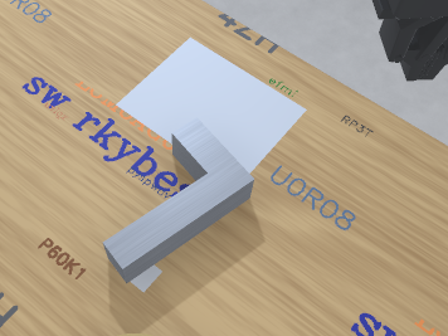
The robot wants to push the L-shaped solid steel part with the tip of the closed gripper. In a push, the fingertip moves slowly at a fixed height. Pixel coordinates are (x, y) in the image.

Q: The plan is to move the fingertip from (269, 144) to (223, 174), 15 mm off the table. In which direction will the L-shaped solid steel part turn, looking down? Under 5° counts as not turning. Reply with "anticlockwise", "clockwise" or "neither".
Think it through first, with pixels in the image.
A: In the image, it goes mostly left.
The center of mass is at (187, 200).
The push's line passes through the center of mass.
Pushing left, through the center of mass, slides it with almost no turn.
Answer: neither
